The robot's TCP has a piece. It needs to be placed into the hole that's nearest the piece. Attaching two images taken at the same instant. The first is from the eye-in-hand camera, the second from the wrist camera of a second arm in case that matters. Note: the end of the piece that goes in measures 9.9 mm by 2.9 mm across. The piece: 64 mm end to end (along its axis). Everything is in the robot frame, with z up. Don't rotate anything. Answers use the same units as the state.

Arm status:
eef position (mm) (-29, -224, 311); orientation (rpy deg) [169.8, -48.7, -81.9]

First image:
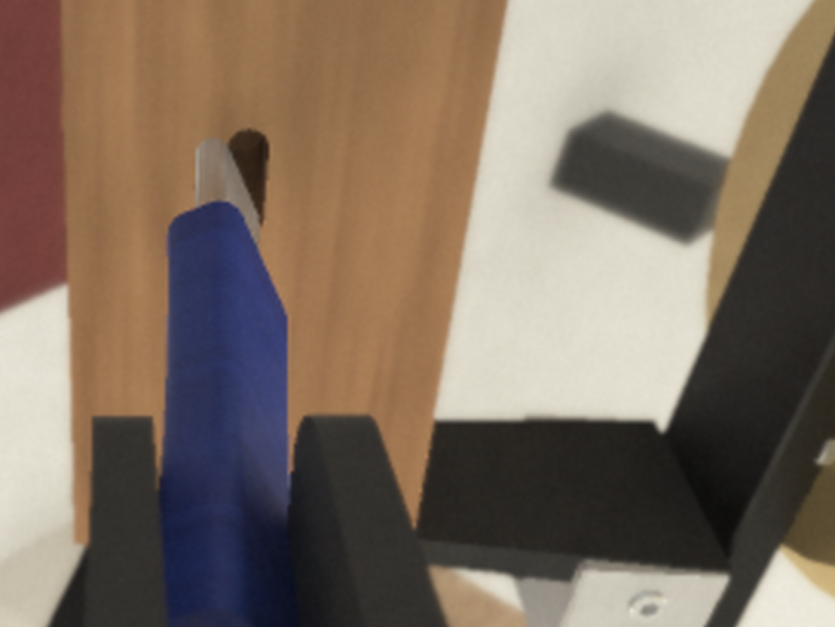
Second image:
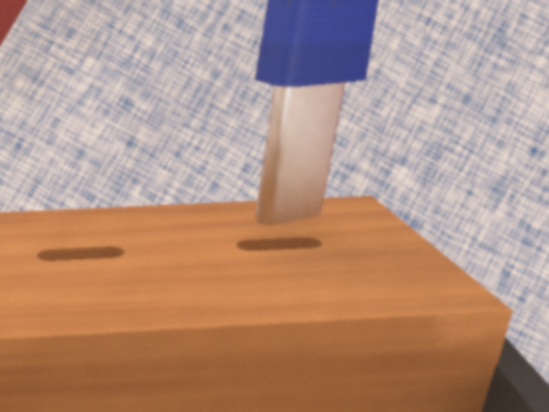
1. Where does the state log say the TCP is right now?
(-29, -224, 311)
